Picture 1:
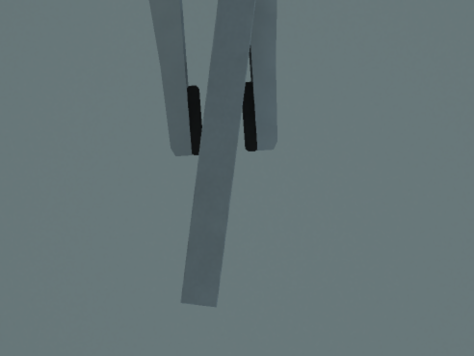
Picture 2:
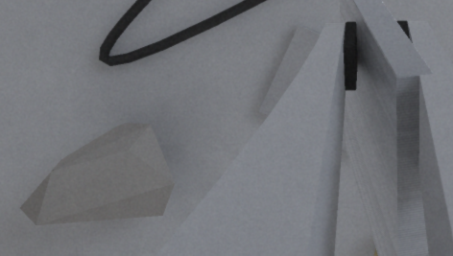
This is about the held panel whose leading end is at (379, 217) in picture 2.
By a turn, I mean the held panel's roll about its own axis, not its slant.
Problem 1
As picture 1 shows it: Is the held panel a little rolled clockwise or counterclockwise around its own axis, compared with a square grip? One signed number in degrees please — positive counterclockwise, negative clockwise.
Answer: -11.4
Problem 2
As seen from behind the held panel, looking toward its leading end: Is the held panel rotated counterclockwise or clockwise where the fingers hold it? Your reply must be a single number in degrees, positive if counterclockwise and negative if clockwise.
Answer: +11.4
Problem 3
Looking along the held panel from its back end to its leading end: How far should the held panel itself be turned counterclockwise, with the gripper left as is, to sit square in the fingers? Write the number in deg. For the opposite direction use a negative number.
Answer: -11.4
